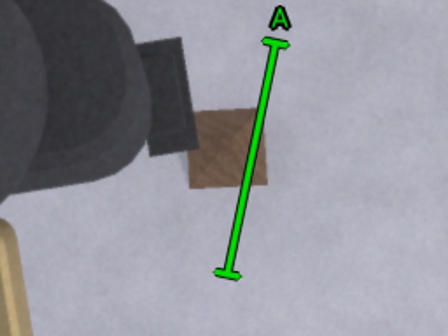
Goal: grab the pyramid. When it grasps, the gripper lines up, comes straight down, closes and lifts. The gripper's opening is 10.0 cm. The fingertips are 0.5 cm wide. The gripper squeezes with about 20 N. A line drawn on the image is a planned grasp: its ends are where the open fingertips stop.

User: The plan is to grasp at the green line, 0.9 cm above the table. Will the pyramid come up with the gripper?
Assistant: No
